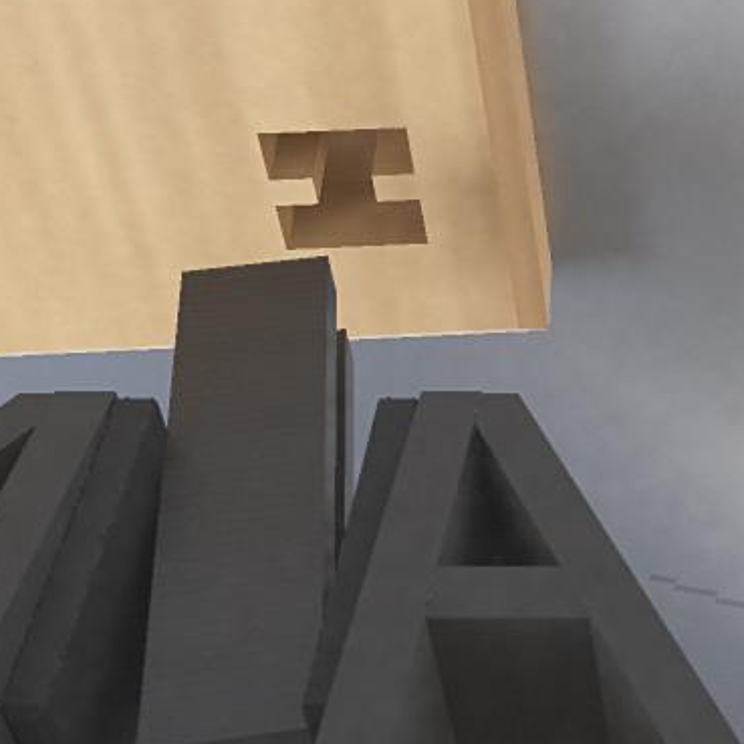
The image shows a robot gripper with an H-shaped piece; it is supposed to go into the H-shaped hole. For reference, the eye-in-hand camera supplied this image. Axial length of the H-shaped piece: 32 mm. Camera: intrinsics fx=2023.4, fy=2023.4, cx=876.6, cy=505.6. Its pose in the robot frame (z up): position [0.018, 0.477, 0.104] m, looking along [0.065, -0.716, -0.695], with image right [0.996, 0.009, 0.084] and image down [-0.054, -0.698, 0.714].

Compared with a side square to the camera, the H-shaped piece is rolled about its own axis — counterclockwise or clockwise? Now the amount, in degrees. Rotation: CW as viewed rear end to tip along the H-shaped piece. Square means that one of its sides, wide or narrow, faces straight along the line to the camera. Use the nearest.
counterclockwise, 13.8°
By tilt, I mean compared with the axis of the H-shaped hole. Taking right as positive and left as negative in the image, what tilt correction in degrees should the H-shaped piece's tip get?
5.1°
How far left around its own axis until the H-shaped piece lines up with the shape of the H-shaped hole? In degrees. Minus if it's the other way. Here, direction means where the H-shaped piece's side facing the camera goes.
-0.5
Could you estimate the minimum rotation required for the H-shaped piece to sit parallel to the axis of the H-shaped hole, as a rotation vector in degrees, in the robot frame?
[0, -5, 0]
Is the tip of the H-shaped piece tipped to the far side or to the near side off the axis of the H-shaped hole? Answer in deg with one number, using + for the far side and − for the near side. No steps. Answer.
2.1
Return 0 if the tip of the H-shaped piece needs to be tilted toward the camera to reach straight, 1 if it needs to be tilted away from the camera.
0
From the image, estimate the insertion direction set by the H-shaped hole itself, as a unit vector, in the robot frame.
[0.00, 0.00, -1.00]
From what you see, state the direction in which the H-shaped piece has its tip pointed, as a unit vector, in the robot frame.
[-0.10, -0.01, -1.00]
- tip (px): [270, 318]
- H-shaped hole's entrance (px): [344, 190]
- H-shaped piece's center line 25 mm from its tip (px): [254, 674]
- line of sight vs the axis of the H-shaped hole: 37.6°
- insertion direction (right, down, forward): [-0.08, -0.71, 0.69]
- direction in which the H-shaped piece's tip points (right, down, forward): [-0.18, -0.70, 0.69]
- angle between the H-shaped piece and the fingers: 10.3°
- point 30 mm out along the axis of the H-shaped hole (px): [281, 577]
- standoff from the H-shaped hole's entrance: 11 mm
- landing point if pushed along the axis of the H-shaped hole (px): [294, 191]
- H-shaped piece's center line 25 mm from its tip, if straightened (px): [200, 682]
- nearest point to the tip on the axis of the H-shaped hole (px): [324, 316]
